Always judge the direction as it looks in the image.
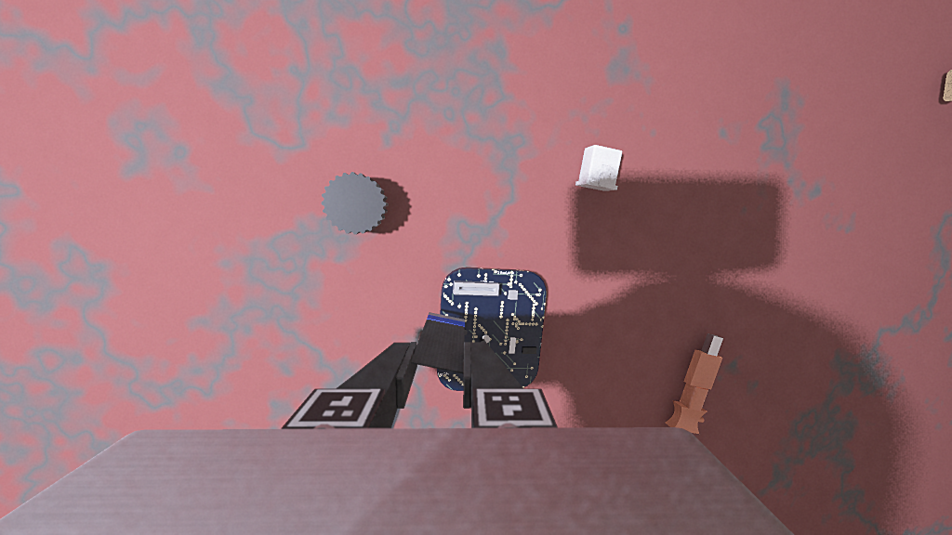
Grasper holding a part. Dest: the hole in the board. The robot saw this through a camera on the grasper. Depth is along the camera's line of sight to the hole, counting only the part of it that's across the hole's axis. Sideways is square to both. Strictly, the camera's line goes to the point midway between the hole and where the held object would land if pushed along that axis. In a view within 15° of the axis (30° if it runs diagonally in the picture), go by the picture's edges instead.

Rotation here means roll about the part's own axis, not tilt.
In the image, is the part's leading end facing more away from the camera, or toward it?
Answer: away
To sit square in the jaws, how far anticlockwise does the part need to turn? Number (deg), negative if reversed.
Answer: 12
